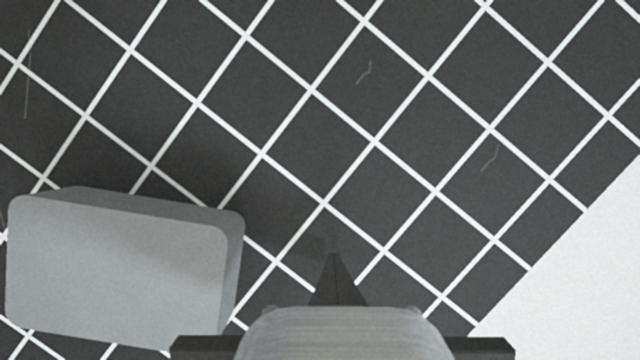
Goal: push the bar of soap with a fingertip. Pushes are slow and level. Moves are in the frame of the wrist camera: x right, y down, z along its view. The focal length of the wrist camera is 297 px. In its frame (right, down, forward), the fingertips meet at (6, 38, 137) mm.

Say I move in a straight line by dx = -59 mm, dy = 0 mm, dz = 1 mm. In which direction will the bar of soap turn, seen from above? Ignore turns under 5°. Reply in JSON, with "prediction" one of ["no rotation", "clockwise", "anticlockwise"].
{"prediction": "no rotation"}

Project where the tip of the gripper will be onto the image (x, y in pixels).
(205, 261)

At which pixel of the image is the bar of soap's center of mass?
(134, 265)
